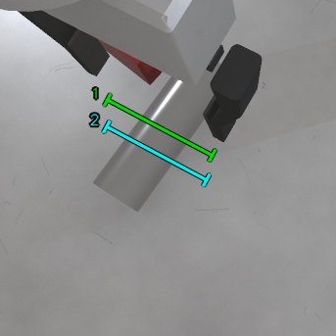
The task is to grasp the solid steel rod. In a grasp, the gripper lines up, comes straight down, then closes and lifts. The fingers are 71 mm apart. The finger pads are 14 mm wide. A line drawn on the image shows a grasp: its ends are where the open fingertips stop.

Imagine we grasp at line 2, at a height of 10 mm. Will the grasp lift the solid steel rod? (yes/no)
yes
